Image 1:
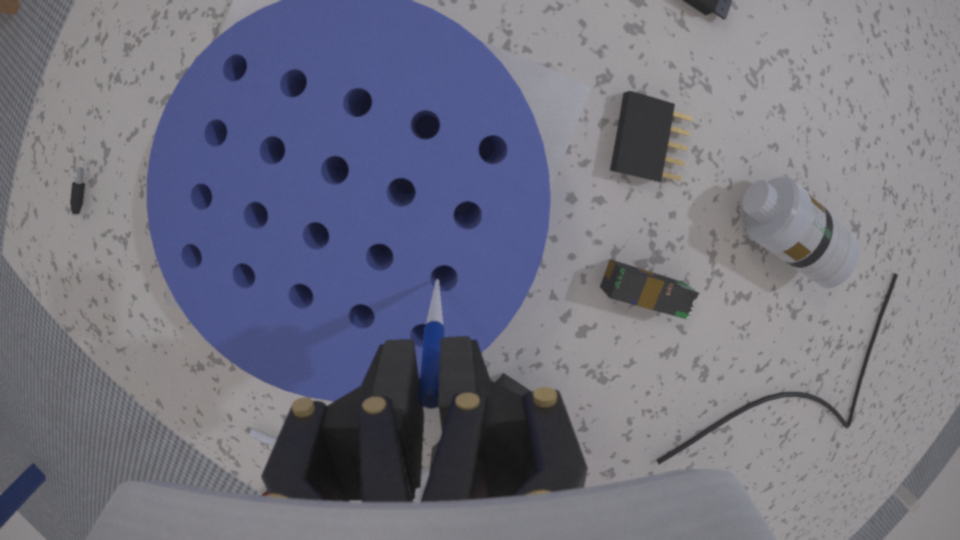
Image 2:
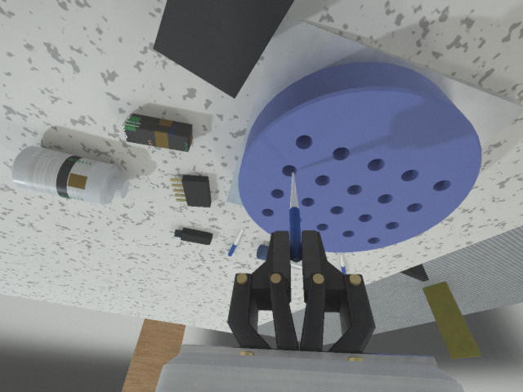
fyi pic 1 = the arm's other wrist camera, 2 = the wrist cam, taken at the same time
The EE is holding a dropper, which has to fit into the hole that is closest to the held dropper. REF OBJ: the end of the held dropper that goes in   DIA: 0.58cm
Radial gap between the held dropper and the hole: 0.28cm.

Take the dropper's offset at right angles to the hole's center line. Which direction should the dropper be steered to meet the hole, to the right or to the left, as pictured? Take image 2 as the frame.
It should be steered to the left.

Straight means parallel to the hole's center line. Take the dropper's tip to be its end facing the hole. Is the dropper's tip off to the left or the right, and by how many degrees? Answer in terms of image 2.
The left, 2°

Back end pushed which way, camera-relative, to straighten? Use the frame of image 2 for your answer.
Away from the camera.

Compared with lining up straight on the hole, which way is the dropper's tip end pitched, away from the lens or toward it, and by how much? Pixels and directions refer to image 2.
Away from the lens, 4°

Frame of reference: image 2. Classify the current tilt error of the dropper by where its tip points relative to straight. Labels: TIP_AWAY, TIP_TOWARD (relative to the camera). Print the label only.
TIP_AWAY
